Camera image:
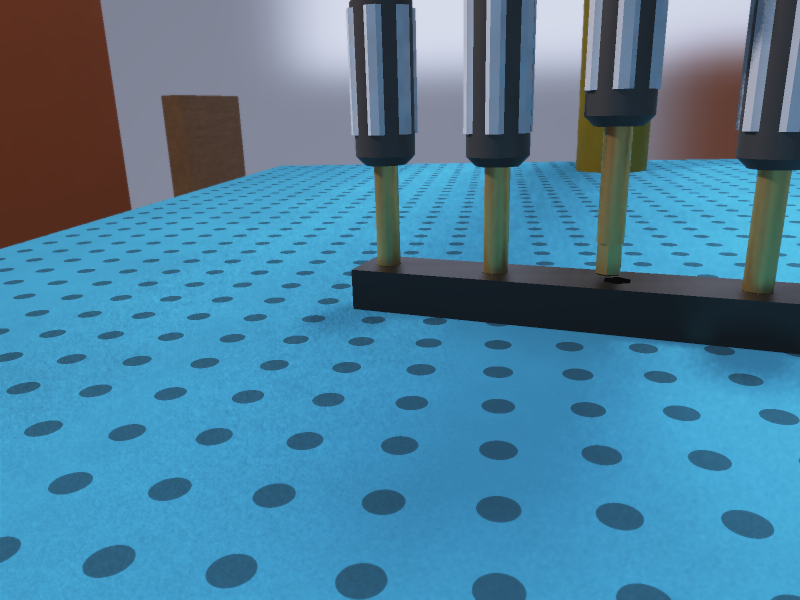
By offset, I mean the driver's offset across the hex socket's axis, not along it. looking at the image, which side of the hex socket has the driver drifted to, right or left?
left
